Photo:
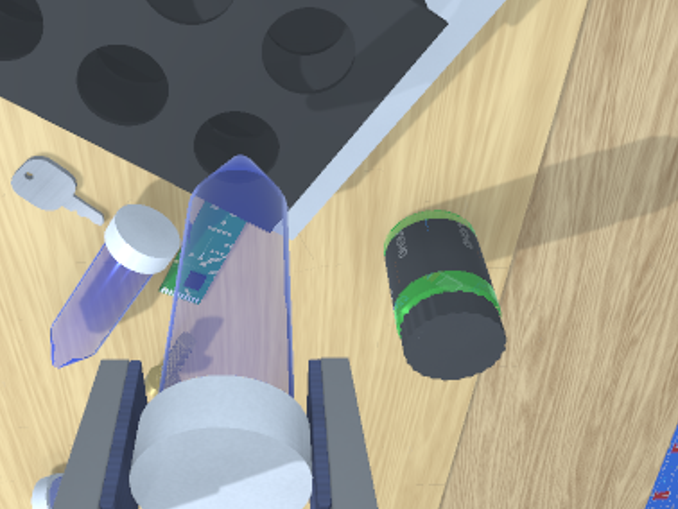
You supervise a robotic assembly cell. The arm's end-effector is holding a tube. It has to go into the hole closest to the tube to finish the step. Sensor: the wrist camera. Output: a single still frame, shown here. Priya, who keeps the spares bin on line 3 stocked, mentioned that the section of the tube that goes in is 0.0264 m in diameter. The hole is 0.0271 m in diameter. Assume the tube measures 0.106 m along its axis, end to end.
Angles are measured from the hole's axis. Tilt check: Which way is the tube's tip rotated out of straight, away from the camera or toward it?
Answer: The tip is rotated 3° away from the camera.
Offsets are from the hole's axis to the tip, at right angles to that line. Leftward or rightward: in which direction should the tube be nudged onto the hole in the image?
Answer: Leftward
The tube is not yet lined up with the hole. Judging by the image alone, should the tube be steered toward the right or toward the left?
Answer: Toward the left
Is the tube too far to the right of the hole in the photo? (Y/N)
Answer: Y
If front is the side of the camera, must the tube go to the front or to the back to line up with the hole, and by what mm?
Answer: To the back, 5.5 mm.
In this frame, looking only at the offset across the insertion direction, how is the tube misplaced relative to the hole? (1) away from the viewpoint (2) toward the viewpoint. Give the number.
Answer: 2
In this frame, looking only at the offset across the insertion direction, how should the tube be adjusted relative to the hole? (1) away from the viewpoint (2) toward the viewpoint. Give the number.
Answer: 1
